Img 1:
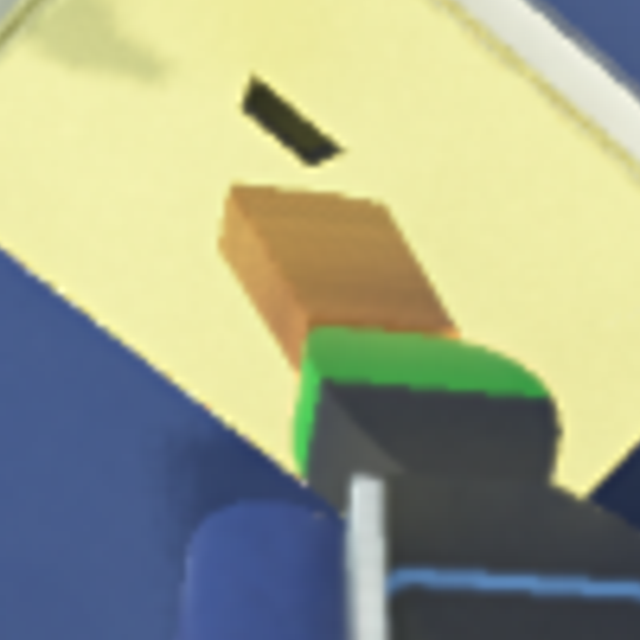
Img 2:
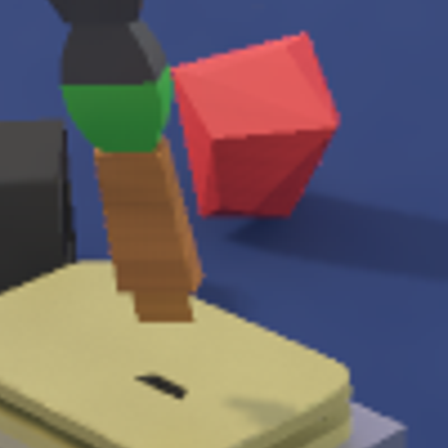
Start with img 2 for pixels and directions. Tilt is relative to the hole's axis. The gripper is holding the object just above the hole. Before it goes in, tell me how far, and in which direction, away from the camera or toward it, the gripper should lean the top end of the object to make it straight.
7 degrees, away from the camera
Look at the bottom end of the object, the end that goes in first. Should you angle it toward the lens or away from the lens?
toward
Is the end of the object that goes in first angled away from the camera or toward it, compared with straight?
away
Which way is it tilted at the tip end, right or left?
right
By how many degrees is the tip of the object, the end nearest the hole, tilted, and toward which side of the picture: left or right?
7° to the right
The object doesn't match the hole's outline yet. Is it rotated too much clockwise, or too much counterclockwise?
It's rotated too much counterclockwise.
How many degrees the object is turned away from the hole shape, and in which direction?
32° counterclockwise
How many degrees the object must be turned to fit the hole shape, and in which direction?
32° clockwise
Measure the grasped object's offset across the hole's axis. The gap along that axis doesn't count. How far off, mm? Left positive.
-1.0 mm
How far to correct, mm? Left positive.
1.0 mm
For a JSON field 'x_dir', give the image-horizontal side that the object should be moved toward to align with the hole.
left
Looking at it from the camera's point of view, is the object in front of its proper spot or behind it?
behind
